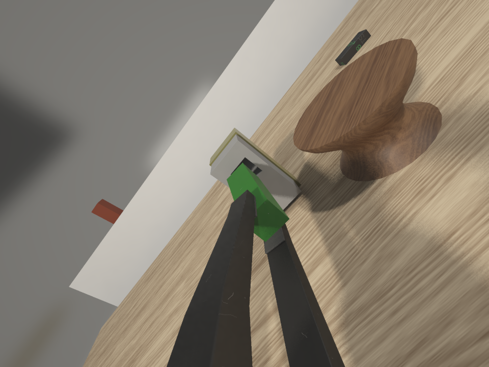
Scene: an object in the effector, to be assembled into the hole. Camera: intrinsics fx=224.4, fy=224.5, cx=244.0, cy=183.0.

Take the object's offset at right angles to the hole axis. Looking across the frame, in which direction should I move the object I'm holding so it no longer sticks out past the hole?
To the right.
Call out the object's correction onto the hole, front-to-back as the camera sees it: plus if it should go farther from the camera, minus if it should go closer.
-2.1 mm
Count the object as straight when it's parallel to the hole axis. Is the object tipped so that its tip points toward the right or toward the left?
Its tip points toward the left.
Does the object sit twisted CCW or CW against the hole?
It sits twisted 5° CW.
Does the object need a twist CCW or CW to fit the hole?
It needs a 5° twist CCW.
